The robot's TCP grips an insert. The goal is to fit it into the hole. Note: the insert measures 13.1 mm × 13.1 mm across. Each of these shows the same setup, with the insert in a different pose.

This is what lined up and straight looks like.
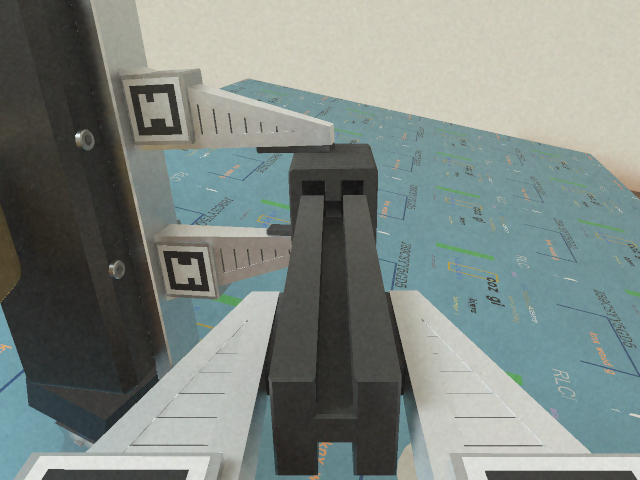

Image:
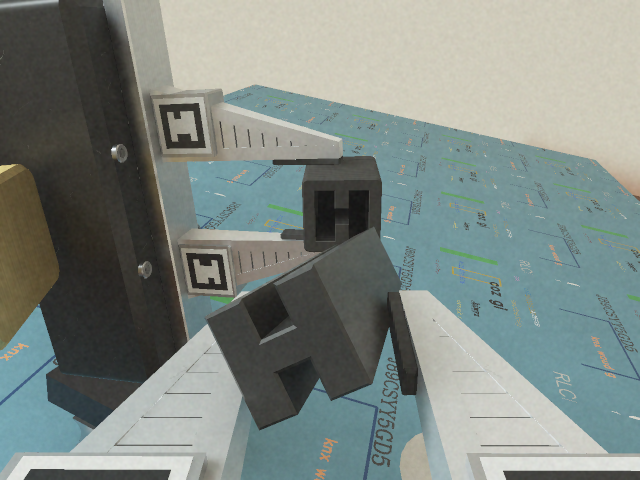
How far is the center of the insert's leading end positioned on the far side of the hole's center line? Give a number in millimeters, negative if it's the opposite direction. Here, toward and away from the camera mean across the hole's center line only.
+3.4
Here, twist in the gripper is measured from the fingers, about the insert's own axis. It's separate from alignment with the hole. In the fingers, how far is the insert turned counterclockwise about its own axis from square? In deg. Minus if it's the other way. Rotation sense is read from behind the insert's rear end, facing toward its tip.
+26.1
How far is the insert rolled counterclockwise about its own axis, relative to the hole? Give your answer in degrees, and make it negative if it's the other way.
+27.9
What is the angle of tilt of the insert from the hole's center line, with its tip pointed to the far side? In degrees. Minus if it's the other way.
+18.2

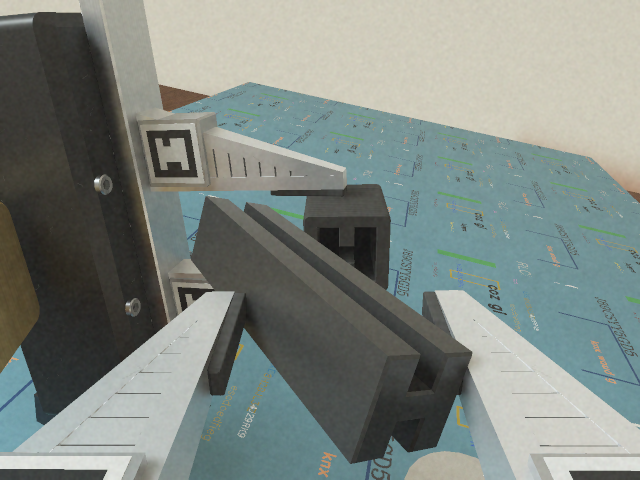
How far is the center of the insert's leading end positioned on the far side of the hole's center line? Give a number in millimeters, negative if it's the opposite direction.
-6.2
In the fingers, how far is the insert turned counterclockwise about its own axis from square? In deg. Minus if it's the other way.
-19.7
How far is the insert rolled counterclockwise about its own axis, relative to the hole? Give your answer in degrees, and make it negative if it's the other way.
-19.3

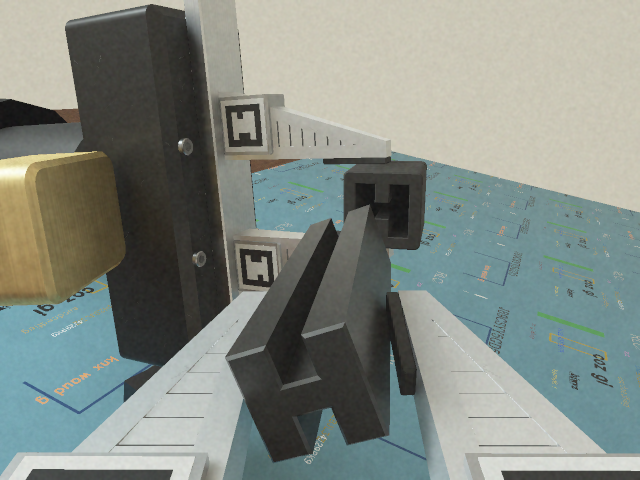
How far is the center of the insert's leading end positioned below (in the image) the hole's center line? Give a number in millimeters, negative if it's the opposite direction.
+2.0
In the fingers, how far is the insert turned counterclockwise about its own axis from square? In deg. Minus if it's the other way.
+20.2
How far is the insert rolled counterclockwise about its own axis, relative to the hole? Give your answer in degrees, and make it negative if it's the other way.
+20.5

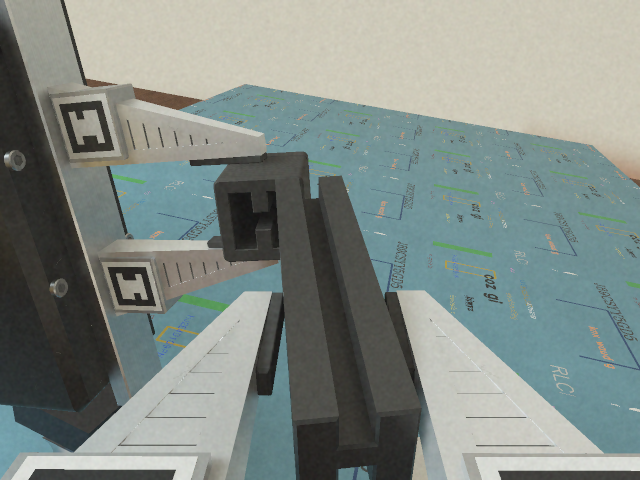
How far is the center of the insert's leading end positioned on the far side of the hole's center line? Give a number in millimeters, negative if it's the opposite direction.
-8.8
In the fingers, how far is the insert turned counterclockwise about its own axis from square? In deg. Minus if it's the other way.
-0.6
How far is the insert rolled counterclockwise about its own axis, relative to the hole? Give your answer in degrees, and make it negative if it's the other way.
-2.4
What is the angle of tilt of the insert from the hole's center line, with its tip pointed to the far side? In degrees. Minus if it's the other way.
-6.5

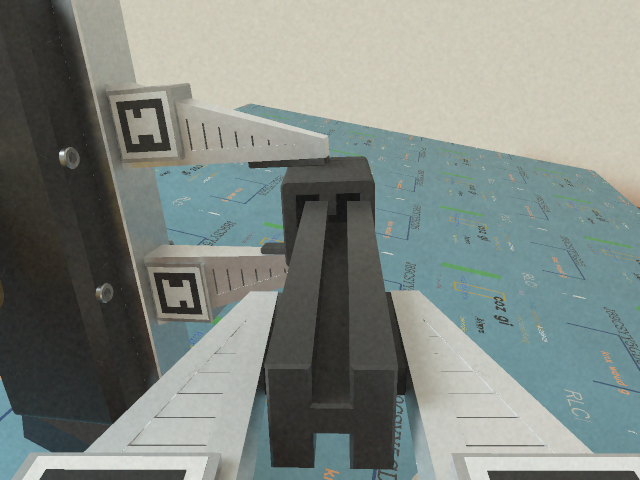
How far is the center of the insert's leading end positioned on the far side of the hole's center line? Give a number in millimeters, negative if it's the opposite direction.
+0.5
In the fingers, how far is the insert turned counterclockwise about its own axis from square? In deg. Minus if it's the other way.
0.0
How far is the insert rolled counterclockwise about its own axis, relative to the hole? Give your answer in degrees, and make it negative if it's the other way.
-1.3
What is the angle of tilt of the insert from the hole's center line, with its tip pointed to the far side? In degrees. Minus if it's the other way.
0.0

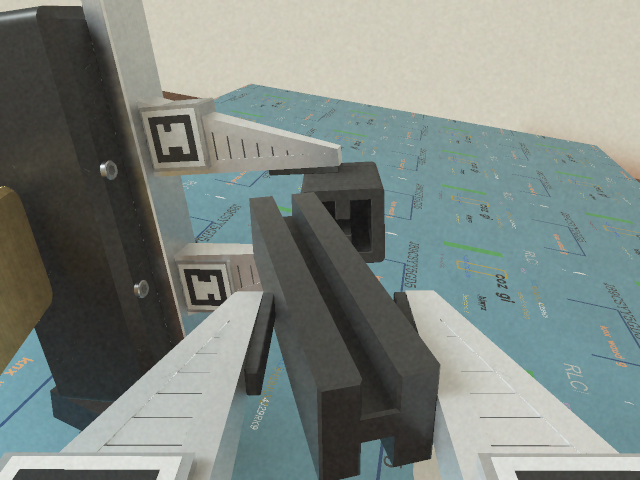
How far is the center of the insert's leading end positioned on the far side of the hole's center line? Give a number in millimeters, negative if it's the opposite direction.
-5.9
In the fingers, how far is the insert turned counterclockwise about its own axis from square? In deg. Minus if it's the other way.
-0.2
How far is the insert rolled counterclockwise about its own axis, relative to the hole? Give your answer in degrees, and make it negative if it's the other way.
-2.3

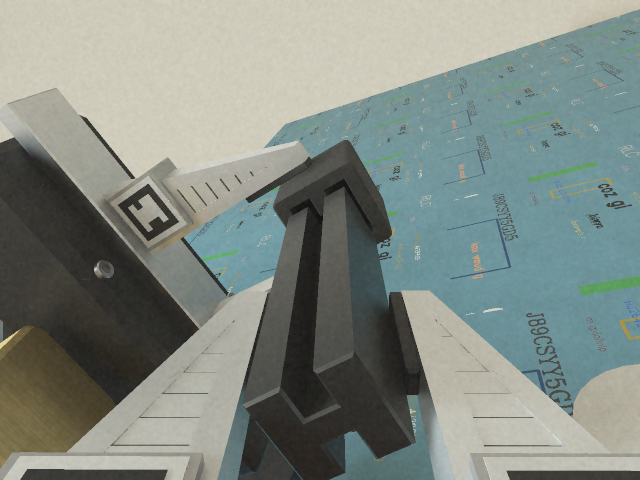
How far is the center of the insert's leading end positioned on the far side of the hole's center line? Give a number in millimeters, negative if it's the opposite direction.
+0.1
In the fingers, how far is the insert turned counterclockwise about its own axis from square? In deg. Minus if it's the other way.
+29.8
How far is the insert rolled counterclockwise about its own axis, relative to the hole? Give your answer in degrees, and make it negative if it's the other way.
0.0
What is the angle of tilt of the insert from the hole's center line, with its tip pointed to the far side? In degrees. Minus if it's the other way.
+0.2
